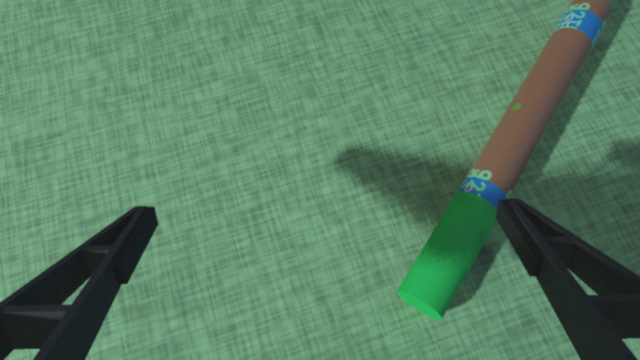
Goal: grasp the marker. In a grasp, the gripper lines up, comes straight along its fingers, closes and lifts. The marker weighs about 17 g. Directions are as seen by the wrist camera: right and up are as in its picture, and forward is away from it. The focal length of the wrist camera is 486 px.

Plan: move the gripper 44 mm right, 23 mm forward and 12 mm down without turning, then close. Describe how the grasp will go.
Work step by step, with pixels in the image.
Open fingertips: (320, 249) and (610, 243)
Their height above the table: 18 mm
Way in: clear.
The fingers overlap it by 1 mm from their tips.
They meet a corner or a slope.
That's too steep for friction to hold.
Answer: It slips out as the fingers close.
